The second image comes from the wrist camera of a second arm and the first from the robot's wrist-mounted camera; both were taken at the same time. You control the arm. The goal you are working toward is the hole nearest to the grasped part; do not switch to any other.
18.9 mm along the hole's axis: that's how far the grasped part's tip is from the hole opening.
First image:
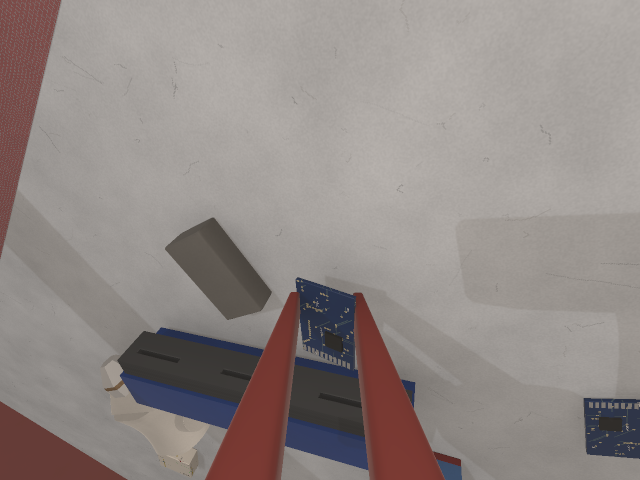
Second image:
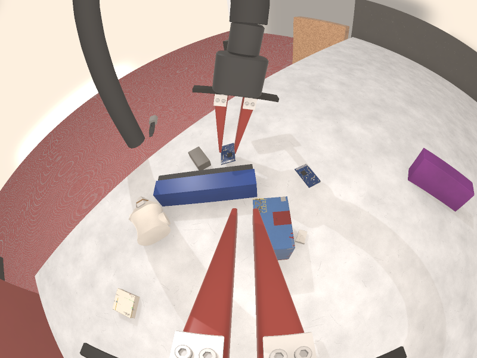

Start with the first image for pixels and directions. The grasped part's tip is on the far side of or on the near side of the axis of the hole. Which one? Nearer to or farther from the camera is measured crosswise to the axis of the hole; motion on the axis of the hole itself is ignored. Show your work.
The first image: tip at (328, 358), hole at (346, 401)
The second image: tip at (228, 162), hole at (234, 169)
Let g be the gap along the axis, d the offset away from the first image's camera, and s the offset to the right in the first image
s ≈ -7.2 mm
In the first image it looks 15.5 mm out along the axis: 0.5 g + 0.86 d + 0.04 s = 15.5
In the second image it looks 10.8 mm out along the axis: 0.77 g - 0.63 d - 0.11 s = 10.8
Solving: g = 19.0 mm, d = 7.3 mm
=> far side

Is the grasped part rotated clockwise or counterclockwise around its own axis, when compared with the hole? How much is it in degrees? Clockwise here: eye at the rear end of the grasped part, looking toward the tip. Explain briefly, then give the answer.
Across its tip, its midline runs from (304, 348) to (354, 369)
Matched to the hole, that would run from (301, 353) to (355, 364)
So it's rolled about 13° clockwise
=> 13 deg clockwise

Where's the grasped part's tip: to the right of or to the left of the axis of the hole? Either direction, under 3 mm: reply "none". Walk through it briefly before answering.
Tip at (328, 358), hole at (346, 401)
Gap along the axis ≈ 18.9 mm
Pushed straight in, it lands at (329, 385)
Its miss has a component of 16.5 px left
Scale that way ≈ 2.31 px/mm
Offset = 16.5 / 2.31 = 7.1 mm
=> left

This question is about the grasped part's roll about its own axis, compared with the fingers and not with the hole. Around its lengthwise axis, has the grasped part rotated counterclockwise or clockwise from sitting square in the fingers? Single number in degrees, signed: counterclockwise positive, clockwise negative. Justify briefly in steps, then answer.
Across its tip, its midline runs from (304, 348) to (354, 369)
Square in the fingers, that would run from (300, 359) to (356, 358)
So it's rolled about 27° clockwise
=> -27
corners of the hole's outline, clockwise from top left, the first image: (320, 392), (375, 405), (374, 410), (318, 397)
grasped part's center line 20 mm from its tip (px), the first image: (326, 325)
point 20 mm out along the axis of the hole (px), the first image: (346, 372)
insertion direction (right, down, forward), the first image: [0.05, 0.83, 0.56]
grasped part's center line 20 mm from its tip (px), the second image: (227, 153)
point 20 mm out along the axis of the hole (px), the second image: (233, 159)
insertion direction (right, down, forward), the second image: [0.07, 0.80, -0.60]
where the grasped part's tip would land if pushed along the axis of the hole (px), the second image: (228, 172)
